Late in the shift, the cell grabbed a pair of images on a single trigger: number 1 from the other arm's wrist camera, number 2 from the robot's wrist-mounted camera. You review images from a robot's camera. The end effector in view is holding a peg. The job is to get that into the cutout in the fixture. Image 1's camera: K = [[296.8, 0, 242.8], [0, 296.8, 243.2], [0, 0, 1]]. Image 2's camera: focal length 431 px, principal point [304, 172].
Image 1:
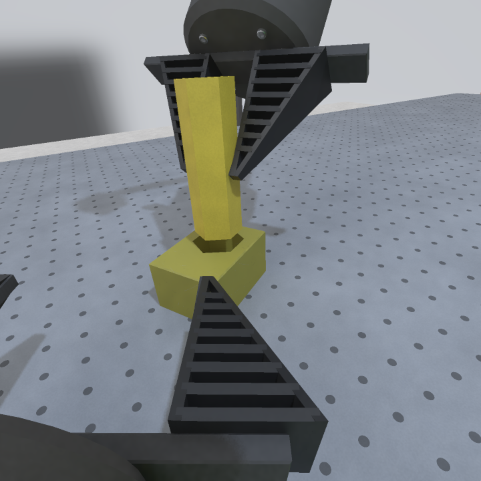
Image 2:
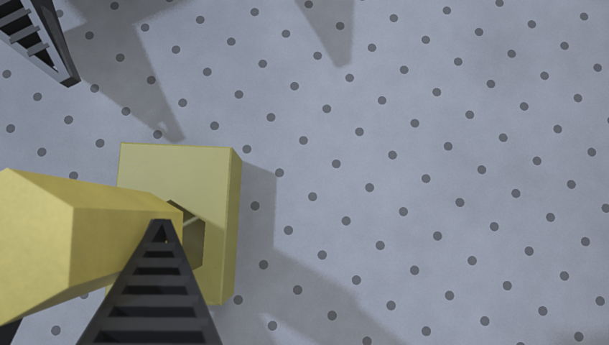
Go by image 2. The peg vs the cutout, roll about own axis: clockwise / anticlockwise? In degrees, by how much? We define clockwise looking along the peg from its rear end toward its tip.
1.9 deg anticlockwise

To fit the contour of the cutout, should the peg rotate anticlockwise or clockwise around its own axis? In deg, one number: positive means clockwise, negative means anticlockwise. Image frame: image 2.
1.9

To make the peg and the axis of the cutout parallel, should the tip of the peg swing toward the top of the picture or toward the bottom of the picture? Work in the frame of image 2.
Down

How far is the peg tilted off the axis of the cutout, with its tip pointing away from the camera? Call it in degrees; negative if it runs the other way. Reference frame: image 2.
0.7

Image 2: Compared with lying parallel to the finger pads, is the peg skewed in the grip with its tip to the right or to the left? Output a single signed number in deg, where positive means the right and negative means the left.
-1.2

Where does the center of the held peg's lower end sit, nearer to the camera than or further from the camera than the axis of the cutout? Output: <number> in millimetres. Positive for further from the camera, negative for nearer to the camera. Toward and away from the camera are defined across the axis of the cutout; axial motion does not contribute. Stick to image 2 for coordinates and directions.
4
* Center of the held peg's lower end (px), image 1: [218, 229]
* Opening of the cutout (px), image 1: [218, 240]
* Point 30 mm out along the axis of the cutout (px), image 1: [213, 196]
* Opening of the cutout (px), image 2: [166, 242]
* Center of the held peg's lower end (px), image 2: [148, 231]
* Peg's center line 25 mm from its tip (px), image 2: [121, 234]
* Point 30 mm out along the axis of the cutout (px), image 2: [138, 244]
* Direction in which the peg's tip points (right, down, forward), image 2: [-0.03, 0.10, 0.99]
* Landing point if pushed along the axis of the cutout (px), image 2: [157, 231]
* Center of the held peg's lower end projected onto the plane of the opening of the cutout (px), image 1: [220, 244]

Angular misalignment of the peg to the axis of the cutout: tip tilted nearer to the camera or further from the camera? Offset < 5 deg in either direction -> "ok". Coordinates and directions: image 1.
ok

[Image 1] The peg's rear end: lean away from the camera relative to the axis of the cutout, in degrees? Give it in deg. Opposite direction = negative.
2.2
